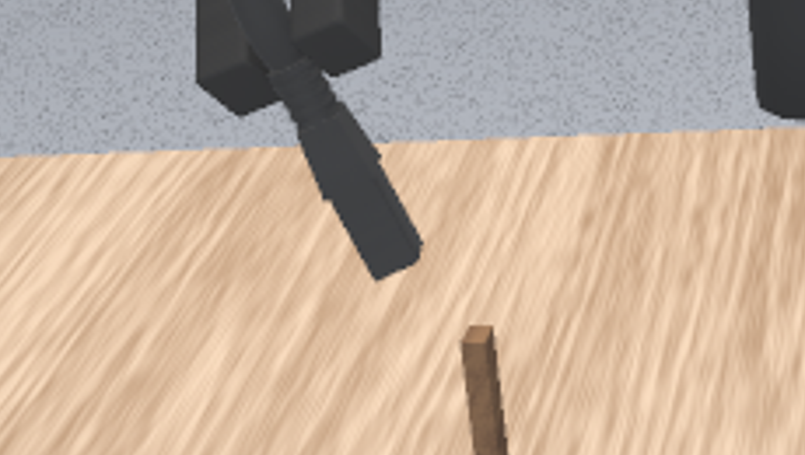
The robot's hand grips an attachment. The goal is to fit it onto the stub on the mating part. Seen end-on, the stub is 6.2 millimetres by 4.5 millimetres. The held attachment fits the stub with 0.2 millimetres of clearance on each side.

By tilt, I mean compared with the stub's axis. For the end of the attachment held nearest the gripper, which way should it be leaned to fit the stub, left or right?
right
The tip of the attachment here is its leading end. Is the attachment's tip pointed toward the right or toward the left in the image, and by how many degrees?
Toward the right, 20°
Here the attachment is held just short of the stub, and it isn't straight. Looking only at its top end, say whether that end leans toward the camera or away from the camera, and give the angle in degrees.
Away from the camera, 8°
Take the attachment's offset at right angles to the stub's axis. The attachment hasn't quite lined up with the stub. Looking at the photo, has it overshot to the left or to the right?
It has overshot to the left.
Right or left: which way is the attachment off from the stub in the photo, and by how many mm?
Left, 11.7 mm
